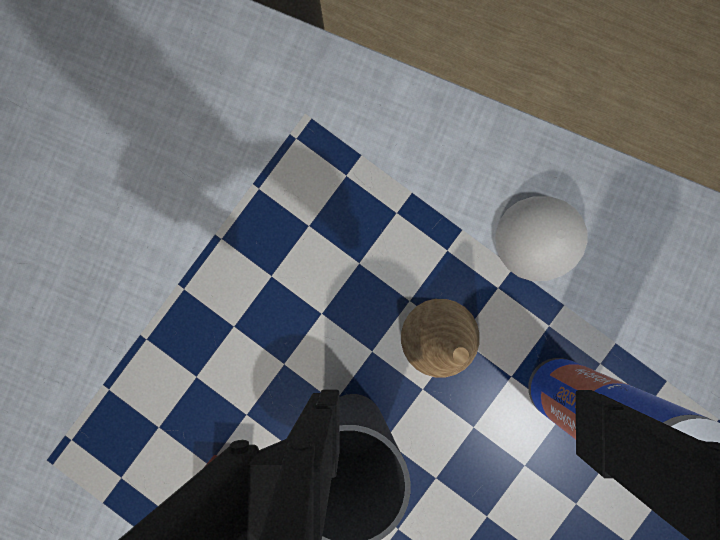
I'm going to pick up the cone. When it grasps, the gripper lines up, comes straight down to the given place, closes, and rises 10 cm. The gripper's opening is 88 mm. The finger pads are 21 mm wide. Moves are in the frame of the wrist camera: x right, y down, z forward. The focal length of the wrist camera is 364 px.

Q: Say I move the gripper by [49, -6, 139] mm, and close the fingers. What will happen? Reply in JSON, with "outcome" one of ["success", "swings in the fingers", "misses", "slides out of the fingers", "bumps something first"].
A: {"outcome": "success"}

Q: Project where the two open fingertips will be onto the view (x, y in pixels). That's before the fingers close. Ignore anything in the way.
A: [414, 337] and [531, 337]
